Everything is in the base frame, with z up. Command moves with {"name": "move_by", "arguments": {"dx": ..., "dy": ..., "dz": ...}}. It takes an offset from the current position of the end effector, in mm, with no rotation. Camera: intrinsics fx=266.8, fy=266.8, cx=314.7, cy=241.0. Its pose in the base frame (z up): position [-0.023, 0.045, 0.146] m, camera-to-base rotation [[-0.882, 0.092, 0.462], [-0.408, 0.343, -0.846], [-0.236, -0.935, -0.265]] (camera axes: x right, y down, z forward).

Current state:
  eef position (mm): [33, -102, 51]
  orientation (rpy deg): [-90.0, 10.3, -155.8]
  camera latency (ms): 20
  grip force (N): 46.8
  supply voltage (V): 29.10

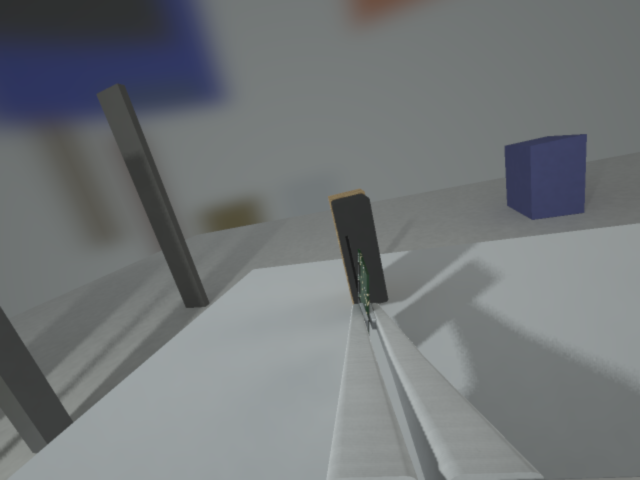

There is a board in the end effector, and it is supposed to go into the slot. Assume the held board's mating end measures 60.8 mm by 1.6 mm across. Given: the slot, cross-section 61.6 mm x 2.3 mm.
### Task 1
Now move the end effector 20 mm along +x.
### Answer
{"name": "move_by", "arguments": {"dx": 20, "dy": 0, "dz": 0}}
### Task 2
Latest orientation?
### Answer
[-90.0, 10.3, -155.8]
